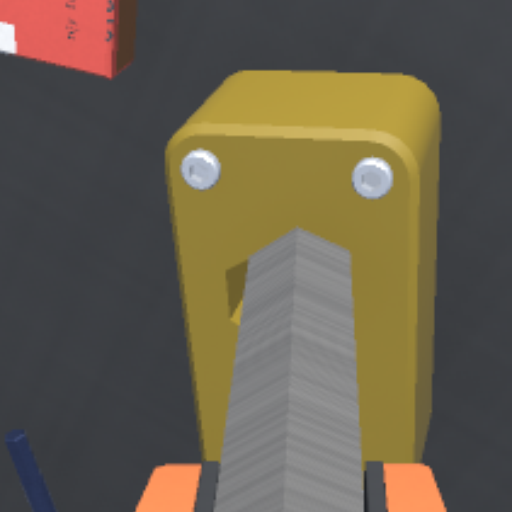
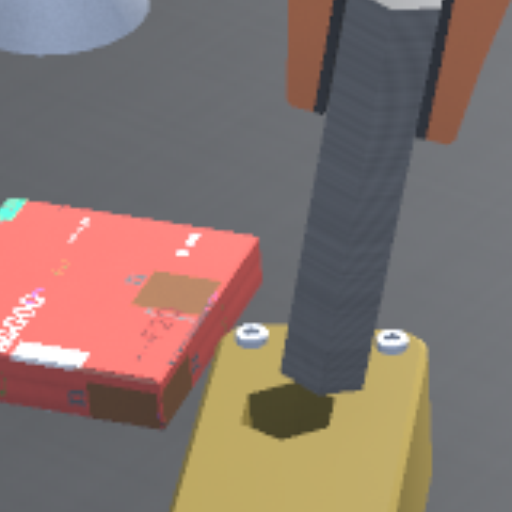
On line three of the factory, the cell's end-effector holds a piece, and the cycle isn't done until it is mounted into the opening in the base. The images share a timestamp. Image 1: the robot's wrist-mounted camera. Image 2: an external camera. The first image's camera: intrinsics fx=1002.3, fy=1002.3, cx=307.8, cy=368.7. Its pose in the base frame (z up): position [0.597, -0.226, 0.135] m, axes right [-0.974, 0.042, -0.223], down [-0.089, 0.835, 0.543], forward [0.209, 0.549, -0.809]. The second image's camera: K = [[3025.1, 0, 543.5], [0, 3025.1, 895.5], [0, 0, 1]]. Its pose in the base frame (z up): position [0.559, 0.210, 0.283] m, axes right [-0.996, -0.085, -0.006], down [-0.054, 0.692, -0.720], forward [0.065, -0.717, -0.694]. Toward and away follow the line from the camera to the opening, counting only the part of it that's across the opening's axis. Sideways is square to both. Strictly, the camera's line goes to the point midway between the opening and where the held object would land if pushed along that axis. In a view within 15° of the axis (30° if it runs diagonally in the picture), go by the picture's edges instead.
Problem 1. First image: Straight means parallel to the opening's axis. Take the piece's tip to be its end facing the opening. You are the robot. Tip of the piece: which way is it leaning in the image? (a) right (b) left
b
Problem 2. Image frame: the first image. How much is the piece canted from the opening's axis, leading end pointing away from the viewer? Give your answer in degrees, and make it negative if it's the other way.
7
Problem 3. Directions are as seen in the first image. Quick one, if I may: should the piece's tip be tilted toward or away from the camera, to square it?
Toward
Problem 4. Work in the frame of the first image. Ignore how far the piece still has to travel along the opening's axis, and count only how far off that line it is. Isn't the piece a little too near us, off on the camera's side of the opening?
Yes
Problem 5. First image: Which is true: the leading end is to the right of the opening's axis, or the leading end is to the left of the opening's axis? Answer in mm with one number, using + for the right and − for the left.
1.9
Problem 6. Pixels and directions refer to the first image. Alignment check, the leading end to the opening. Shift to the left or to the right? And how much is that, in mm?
Left, 1.9 mm
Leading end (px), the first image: [301, 279]
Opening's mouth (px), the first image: [275, 299]
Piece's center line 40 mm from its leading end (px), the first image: [294, 476]
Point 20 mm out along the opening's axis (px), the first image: [232, 382]
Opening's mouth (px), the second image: [288, 410]
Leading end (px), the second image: [323, 367]
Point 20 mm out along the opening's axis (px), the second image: [279, 295]
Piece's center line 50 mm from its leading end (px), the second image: [381, 69]
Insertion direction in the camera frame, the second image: [0.01, 0.72, 0.69]
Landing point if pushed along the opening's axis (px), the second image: [325, 390]
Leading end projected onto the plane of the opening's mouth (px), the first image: [308, 264]
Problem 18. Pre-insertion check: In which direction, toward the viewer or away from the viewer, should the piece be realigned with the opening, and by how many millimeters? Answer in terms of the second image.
Toward the viewer, 4.6 mm
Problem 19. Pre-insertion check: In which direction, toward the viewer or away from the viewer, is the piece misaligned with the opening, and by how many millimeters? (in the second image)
Away from the viewer, 4.6 mm
